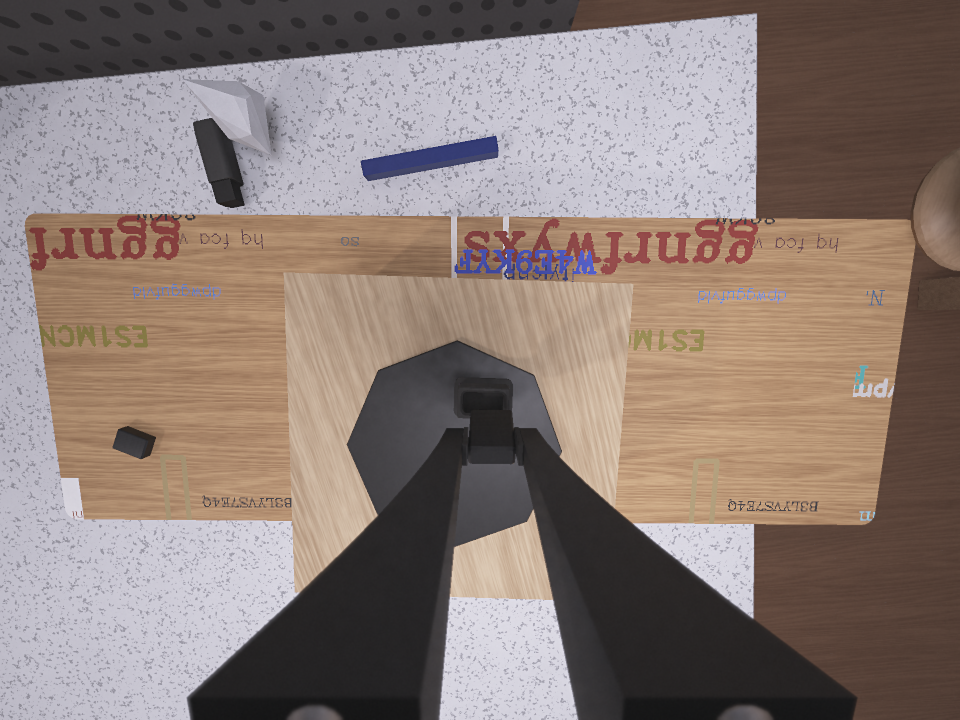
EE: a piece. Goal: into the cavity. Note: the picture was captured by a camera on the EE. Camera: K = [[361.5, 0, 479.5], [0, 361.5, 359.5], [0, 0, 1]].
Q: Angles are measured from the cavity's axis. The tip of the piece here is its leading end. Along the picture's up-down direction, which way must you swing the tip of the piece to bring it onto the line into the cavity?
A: Downward

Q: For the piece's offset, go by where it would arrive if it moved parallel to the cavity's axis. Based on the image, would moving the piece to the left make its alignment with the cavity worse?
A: No

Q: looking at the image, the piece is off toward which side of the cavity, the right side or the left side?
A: the right side

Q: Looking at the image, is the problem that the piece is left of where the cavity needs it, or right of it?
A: It's right of it.

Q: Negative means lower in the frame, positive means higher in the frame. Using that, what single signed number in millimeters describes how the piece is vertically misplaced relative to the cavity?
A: -3 mm
